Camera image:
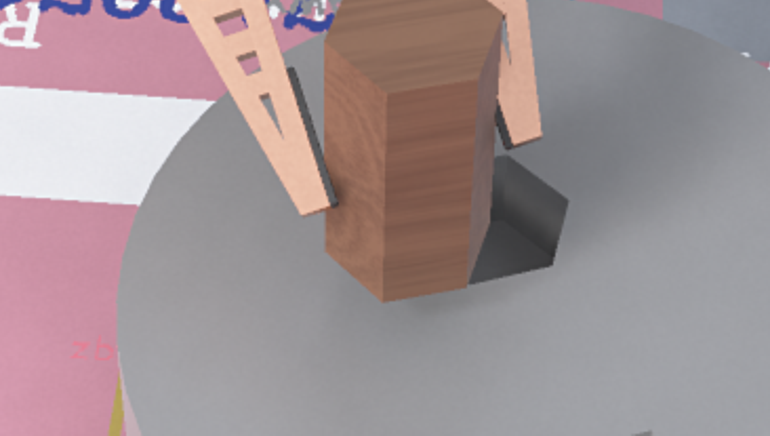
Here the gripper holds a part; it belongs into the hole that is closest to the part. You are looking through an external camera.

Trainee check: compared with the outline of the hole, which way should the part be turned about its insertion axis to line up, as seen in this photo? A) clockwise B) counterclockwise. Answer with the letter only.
B

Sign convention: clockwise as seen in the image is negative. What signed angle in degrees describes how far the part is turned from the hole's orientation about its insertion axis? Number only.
-3

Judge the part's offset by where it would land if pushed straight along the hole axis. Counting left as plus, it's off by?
12.3 mm

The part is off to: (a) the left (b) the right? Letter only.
a

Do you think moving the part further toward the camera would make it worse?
Yes
